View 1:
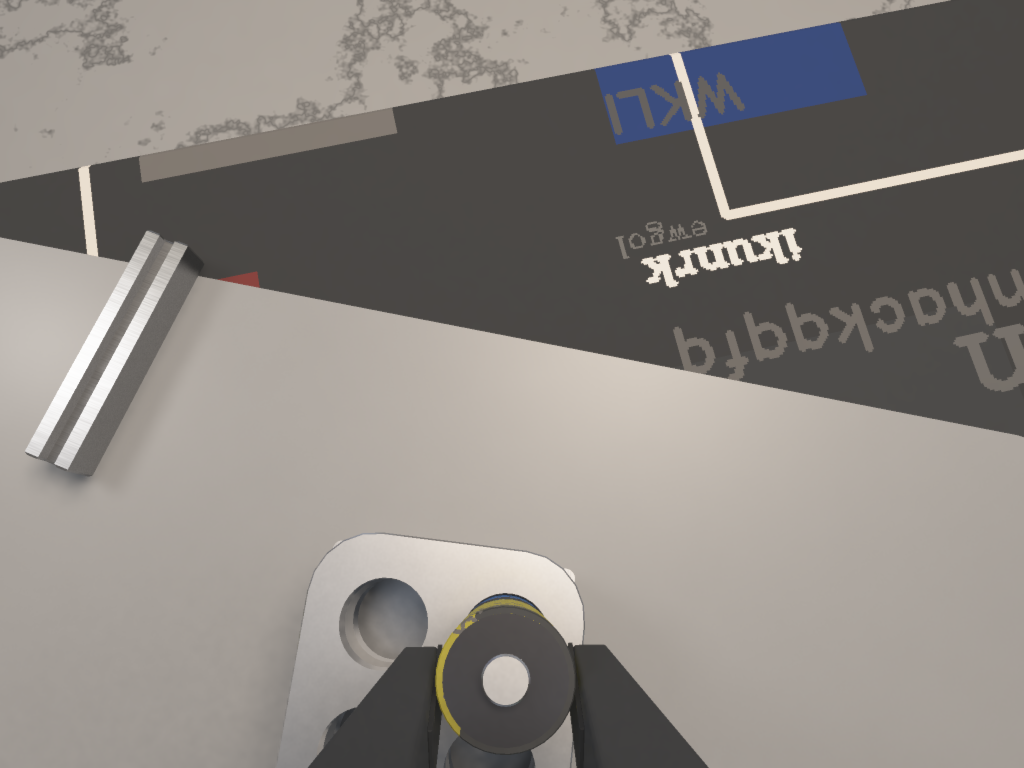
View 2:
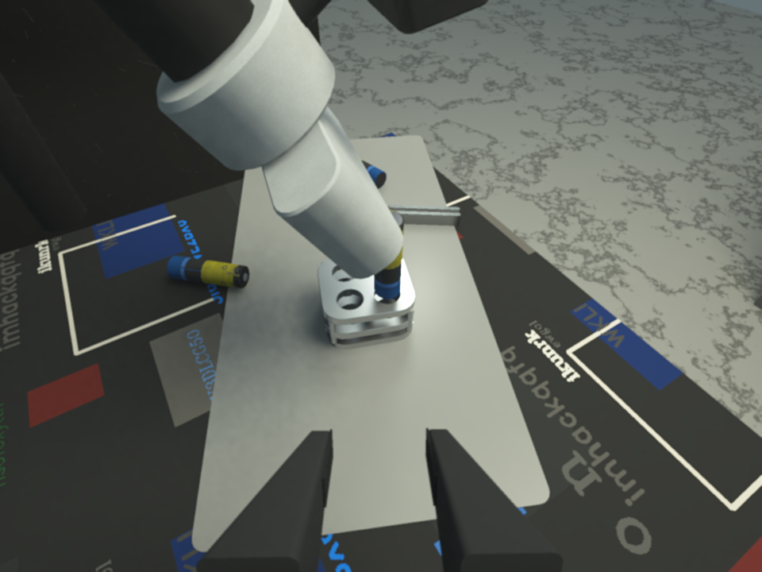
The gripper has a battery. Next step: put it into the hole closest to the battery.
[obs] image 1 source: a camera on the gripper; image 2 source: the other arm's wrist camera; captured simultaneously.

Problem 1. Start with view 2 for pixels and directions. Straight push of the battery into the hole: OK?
Yes. It's lined up and straight, so slide it straight in.
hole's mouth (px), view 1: (505, 639)
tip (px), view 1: (505, 641)
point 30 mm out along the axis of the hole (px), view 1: (505, 651)
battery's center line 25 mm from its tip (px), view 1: (505, 651)
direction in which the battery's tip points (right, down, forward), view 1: [-0.01, 0.24, 0.97]
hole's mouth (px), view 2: (387, 293)
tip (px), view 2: (387, 289)
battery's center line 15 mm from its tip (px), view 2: (387, 276)
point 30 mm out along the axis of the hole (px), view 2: (387, 267)
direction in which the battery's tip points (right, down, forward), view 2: [0.00, 0.67, 0.74]
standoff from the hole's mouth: 5.0 mm
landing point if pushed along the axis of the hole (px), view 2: (387, 293)
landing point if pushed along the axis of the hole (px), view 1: (505, 639)
